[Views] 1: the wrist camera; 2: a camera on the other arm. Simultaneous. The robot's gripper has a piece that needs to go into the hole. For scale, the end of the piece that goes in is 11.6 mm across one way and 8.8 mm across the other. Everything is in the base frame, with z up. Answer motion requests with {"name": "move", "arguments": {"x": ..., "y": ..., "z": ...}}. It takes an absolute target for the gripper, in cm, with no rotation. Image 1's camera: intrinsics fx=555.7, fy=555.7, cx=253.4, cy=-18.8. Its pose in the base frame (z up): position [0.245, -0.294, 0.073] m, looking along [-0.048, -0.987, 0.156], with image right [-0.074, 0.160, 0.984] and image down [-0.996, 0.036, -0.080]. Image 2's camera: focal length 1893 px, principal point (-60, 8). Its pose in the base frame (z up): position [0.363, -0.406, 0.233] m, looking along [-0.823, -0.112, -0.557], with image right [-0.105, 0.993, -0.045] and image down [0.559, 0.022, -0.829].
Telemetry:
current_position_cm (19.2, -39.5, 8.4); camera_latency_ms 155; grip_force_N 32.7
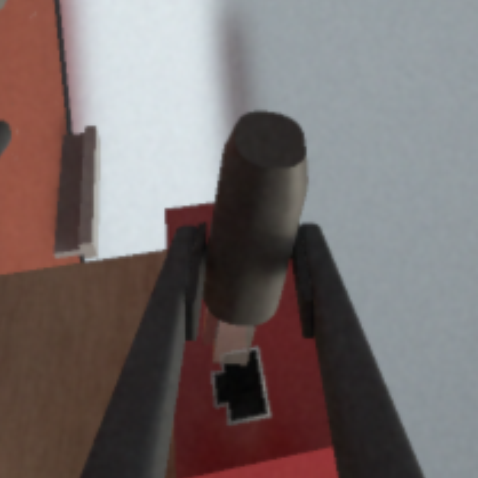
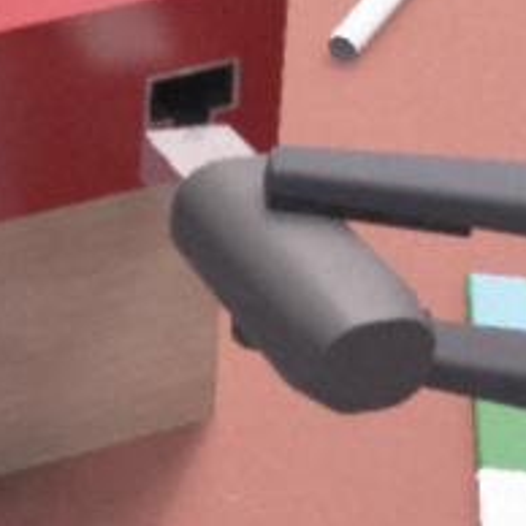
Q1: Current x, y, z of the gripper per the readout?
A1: (19.2, -39.5, 8.4)

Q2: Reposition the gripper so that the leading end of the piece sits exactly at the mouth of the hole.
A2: {"name": "move", "arguments": {"x": 18.2, "y": -39.4, "z": 8.6}}

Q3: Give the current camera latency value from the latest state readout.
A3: 155 ms
